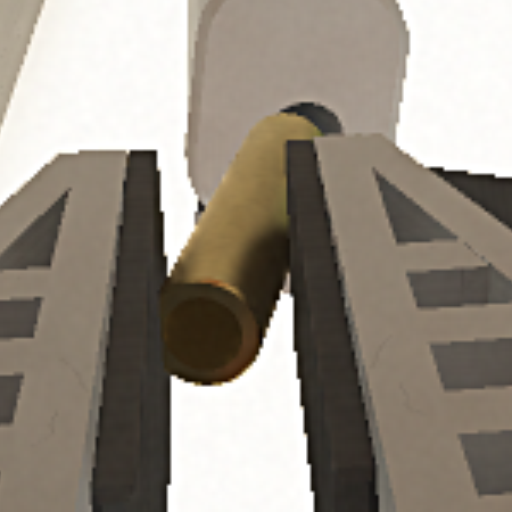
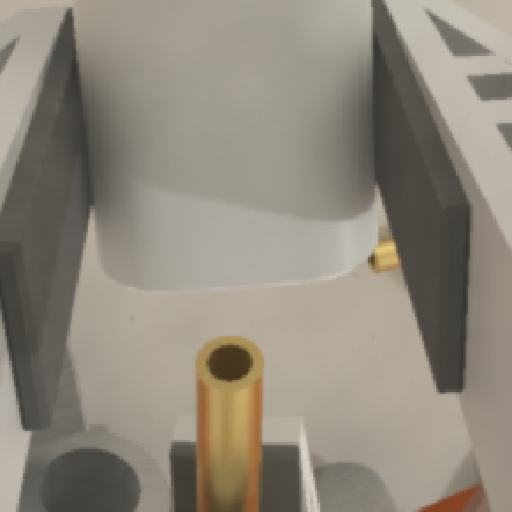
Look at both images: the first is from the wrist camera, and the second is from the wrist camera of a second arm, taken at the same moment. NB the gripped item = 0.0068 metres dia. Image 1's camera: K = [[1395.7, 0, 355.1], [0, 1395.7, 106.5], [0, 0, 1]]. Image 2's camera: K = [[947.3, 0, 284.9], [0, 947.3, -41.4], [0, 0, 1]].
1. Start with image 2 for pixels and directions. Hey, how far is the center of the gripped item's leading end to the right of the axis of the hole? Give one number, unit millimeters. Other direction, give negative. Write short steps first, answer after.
Tip at [229, 362], hole at [271, 240]
Gap along the axis ≈ 14.7 mm
Pushed straight in, it lands at [220, 227]
Its miss has a component of 49.8 px to the left
Scale that way ≈ 10.7 px/mm
Offset = 49.8 / 10.7 = 4.7 mm
Answer: -4.7

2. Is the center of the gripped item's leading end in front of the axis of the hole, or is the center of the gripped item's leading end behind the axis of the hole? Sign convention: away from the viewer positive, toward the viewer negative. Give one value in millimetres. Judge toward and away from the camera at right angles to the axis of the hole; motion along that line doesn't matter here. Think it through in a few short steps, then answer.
Image 2: tip at [229, 362], hole at [271, 240]
Image 1: tip at [285, 154], hole at [305, 139]
Let g be the gap along the axis, d the offset away from image 2's camera, and s the offset to the right in image 2
s ≈ -4.7 mm
In image 2 it looks 11.3 mm out along the axis: 0.87 g - 0.5 d - 0.01 s = 11.3
In image 1 it looks -1.7 mm across the axis (right is positive): -0.96 d - 0.28 s = -1.7
Solving: g = 14.7 mm, d = 3.1 mm
Answer: 3.1

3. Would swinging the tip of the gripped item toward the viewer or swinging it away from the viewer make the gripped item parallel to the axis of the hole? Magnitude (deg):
12° away

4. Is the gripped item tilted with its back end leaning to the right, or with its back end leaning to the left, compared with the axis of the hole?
left
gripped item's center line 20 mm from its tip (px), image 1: [240, 253]
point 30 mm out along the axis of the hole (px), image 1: [335, 307]
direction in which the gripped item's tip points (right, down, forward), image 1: [0.10, -0.29, 0.95]
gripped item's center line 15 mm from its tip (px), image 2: [228, 465]
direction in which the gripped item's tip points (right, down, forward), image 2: [0.03, -0.90, -0.43]
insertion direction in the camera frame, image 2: [-0.05, -0.97, -0.23]
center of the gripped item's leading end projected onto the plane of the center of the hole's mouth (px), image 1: [276, 87]
